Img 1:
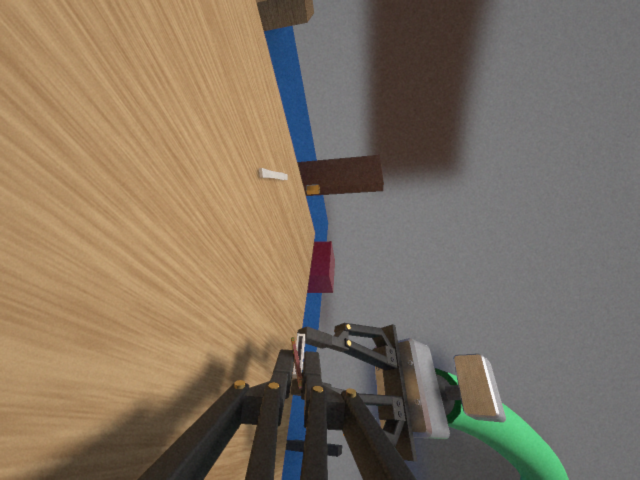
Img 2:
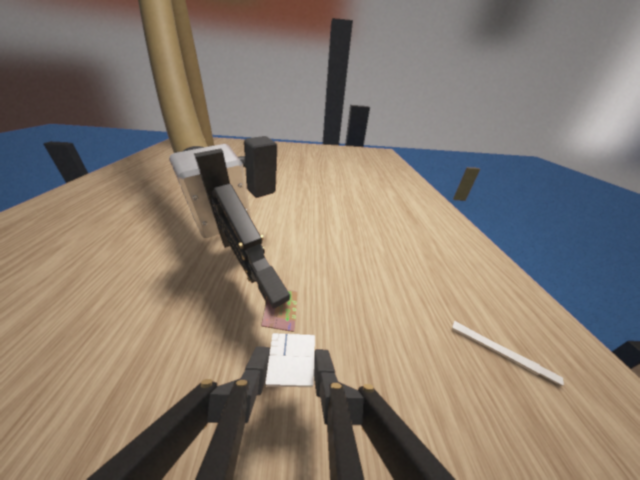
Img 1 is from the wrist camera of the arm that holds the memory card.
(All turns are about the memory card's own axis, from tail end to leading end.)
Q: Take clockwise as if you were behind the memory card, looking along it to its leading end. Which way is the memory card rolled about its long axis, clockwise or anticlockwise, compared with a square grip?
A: anticlockwise

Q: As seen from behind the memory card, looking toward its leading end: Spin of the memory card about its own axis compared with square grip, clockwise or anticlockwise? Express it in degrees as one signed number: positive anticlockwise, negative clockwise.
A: 19
